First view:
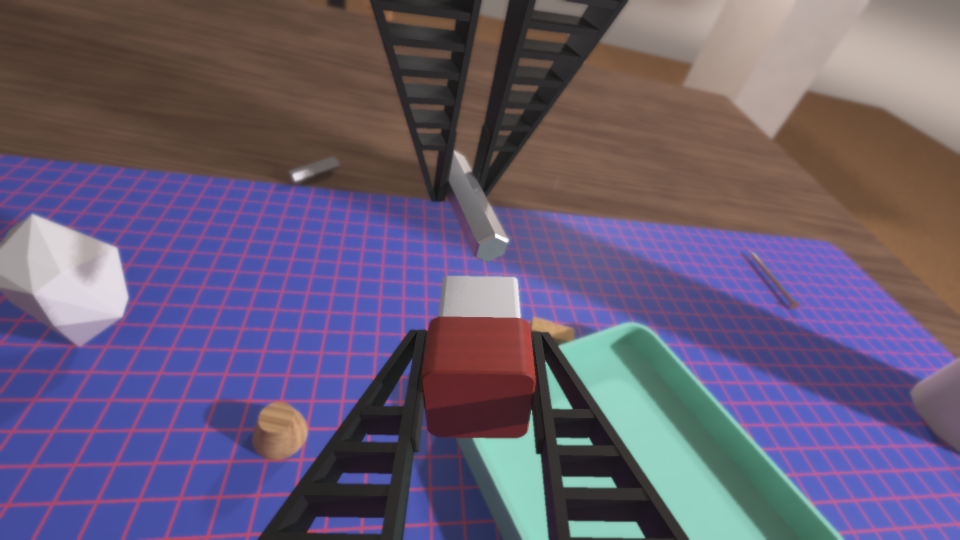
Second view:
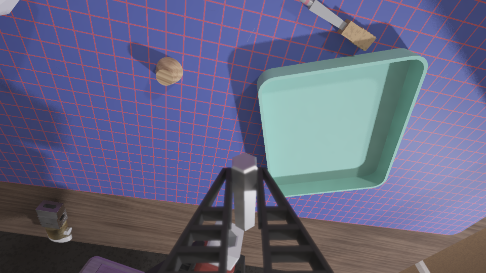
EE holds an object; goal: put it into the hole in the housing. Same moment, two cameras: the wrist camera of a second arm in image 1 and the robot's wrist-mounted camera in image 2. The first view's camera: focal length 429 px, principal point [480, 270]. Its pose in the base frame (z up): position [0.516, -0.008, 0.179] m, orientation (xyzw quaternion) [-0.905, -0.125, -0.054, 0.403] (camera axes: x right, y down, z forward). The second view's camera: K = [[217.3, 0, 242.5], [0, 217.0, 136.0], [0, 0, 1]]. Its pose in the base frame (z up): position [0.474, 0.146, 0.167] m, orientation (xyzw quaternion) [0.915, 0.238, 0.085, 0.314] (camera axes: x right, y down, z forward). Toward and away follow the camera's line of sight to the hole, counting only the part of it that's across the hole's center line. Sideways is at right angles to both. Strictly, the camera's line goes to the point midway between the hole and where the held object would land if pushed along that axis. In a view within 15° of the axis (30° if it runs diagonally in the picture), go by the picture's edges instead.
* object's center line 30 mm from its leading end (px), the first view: [456, 176]
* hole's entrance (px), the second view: [227, 237]
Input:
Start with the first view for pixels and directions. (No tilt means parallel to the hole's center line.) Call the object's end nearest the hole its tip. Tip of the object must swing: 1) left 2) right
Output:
1
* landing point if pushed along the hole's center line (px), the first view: [492, 300]
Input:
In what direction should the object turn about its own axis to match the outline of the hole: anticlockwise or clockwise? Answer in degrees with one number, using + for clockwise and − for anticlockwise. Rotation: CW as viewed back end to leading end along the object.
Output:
10.2
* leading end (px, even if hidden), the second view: [244, 221]
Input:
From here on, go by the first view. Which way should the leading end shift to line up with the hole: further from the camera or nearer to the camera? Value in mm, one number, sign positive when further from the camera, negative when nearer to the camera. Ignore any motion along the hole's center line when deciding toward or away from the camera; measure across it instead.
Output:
1.6
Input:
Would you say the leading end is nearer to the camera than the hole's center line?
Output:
yes
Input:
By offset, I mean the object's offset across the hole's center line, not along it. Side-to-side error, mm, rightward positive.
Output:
2.7 mm
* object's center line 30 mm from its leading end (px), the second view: [244, 175]
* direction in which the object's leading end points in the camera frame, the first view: [0.31, 0.71, -0.63]
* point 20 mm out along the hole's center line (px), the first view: [480, 248]
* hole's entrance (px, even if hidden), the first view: [479, 306]
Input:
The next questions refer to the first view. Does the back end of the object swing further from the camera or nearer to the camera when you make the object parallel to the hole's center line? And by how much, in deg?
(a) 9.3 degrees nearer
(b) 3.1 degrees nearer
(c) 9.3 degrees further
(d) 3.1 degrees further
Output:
c
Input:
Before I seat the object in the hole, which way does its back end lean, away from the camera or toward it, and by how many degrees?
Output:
Toward the camera, by 9.3 degrees.
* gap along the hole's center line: 17.3 mm
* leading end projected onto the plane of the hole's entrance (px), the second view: [232, 242]
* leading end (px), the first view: [491, 249]
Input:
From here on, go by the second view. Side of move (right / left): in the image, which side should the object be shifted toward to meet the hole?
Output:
Left
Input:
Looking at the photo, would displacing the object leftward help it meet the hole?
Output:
Yes
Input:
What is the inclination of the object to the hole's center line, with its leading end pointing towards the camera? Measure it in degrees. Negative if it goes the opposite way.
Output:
-13.9
